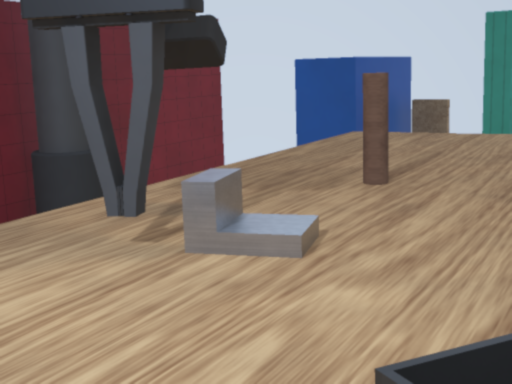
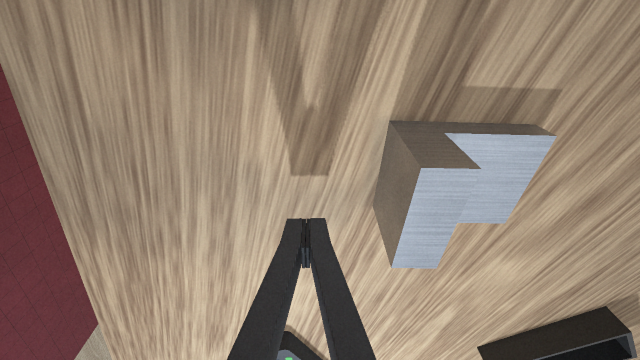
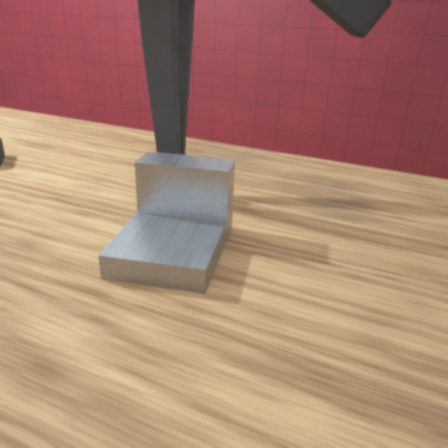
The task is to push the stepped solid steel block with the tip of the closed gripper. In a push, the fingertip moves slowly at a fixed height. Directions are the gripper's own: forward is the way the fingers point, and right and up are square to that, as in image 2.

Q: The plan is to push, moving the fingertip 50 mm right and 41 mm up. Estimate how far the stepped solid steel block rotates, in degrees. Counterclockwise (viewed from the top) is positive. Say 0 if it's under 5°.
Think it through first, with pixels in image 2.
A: The push goes from (306, 228) to (411, 164).
In image 2, it goes mostly right.
The center of mass is at (439, 185). Projected to the push's height, it's at (445, 193).
The push's line passes above the center of mass.
Pushing right, above the center of mass, turns it clockwise.
Answer: -18

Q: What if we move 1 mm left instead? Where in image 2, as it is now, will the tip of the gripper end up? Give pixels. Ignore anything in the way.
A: (304, 229)

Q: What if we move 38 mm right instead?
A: (373, 228)

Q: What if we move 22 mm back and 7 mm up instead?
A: (305, 252)
